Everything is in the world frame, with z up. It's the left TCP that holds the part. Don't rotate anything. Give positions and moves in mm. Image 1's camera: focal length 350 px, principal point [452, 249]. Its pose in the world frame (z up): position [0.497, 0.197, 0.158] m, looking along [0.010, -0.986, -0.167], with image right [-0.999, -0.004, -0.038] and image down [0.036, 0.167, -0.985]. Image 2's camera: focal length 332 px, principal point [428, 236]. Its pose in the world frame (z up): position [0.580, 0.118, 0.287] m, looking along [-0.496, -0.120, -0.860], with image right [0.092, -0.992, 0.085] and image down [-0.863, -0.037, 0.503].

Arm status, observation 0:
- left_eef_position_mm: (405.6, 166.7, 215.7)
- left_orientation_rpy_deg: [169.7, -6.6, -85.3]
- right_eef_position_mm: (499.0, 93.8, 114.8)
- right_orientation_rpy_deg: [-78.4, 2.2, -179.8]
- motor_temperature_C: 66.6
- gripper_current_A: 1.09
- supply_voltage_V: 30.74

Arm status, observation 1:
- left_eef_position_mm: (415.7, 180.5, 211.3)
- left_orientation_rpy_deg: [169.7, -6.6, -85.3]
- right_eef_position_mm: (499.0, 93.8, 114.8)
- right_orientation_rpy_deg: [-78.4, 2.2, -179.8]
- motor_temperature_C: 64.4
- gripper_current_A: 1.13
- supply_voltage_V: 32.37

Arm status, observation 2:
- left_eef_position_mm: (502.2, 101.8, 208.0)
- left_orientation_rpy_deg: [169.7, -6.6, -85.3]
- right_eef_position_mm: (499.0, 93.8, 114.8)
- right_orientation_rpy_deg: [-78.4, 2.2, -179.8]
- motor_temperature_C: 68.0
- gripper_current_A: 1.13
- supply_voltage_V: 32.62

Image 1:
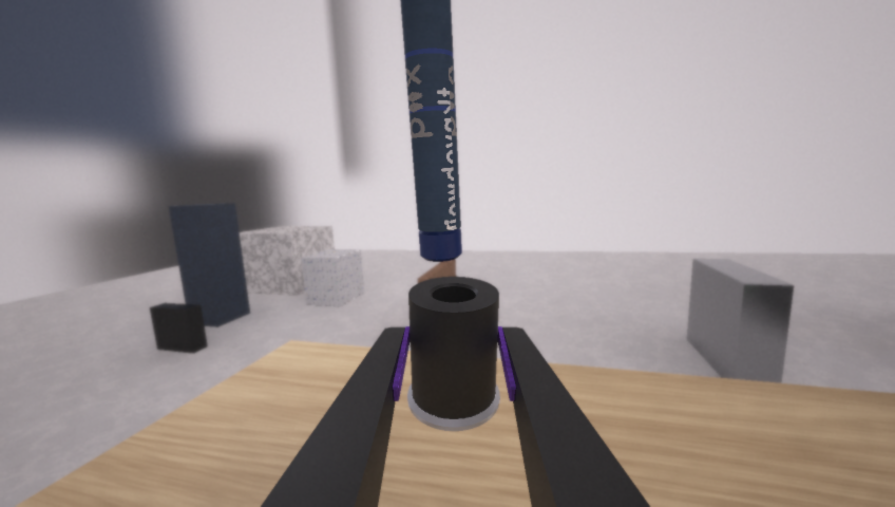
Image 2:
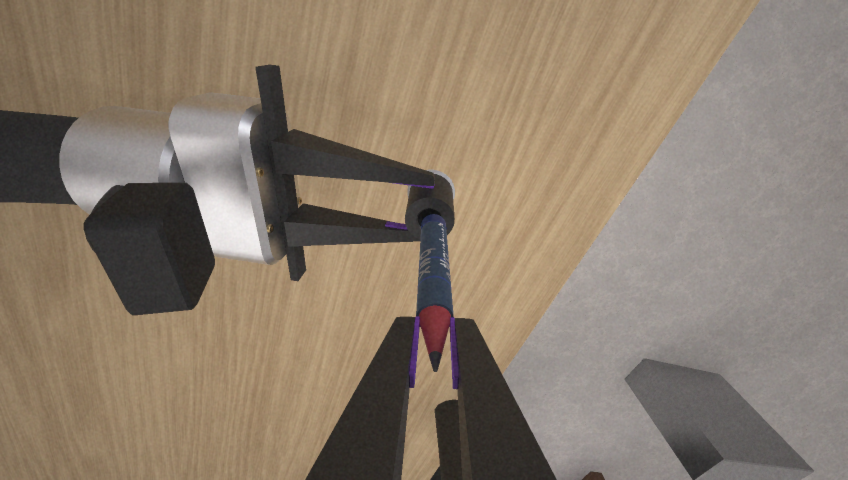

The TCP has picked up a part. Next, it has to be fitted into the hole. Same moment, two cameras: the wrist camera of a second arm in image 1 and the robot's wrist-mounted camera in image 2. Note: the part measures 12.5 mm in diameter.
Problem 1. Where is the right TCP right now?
(499.0, 93.8, 114.8)

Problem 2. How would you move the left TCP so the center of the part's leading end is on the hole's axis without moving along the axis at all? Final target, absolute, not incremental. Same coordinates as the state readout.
(498.5, 103.7, 207.6)

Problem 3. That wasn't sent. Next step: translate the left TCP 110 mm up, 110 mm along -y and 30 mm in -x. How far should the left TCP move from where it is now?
(-30.0, -110.0, 110.0)
